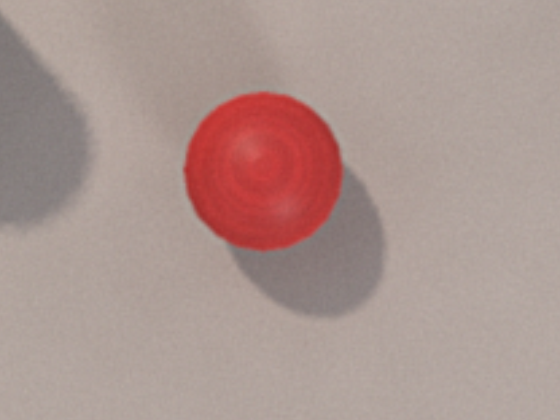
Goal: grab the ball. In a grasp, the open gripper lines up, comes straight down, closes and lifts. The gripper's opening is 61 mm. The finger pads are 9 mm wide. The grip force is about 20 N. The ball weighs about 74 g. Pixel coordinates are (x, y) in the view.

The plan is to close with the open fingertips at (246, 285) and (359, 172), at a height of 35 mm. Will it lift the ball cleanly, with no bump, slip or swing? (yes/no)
no
